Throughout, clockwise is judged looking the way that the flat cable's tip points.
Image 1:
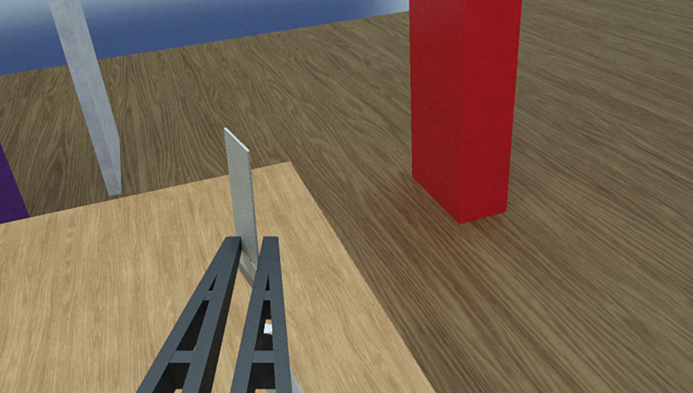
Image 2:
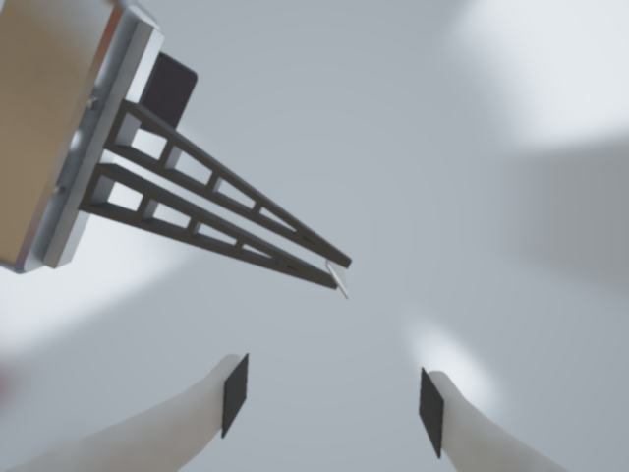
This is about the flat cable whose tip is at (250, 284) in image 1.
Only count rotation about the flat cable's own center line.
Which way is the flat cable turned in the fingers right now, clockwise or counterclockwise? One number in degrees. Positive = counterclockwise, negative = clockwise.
30
